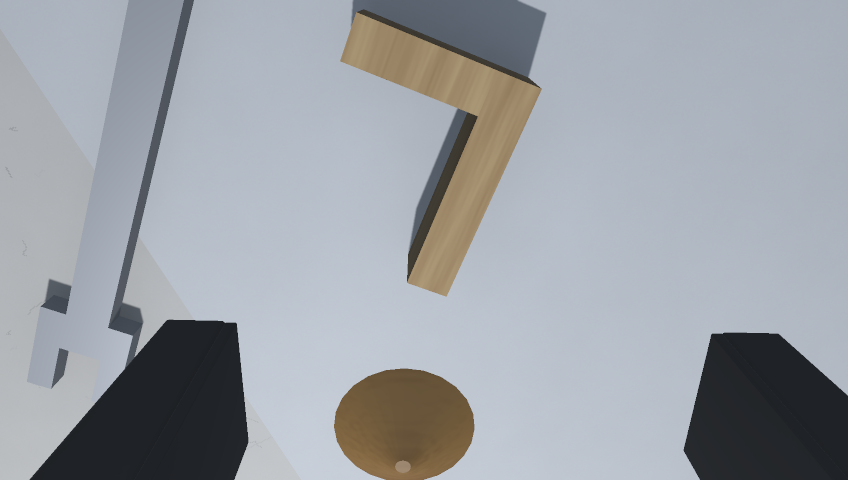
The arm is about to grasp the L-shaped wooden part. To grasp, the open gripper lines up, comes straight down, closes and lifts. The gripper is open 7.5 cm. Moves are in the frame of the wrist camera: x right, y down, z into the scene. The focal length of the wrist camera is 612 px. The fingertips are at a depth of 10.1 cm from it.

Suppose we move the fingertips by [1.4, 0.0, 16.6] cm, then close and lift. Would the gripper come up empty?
Yes.

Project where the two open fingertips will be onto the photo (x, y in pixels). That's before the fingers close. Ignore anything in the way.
[387, 294] and [559, 298]

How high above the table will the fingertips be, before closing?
1.1 cm
